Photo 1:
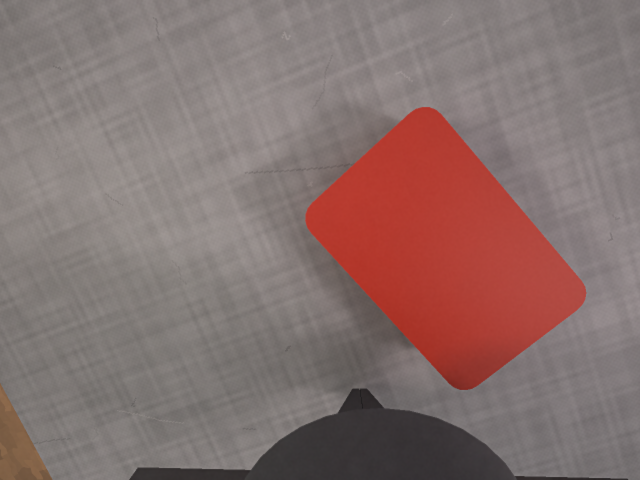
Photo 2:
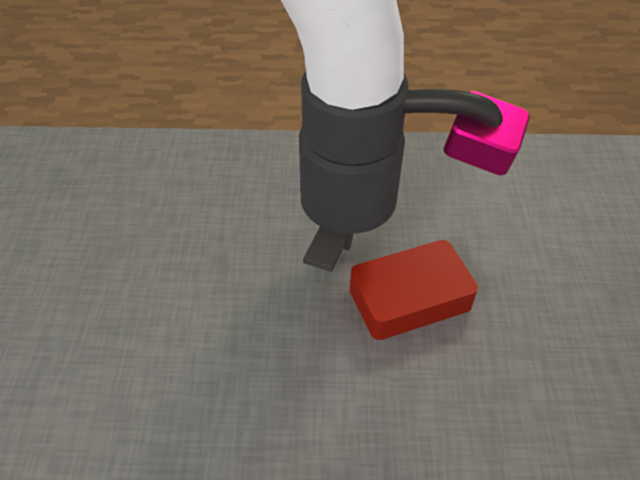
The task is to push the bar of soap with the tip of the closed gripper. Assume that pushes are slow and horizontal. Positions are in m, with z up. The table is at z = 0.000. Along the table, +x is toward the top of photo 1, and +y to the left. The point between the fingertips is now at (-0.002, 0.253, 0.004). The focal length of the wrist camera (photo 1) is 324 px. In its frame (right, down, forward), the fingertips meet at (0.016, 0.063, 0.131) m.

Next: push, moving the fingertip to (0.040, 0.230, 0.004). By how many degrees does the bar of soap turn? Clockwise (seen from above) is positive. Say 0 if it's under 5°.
-19

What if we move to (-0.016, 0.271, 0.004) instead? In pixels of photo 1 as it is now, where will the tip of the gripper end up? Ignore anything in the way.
(316, 425)
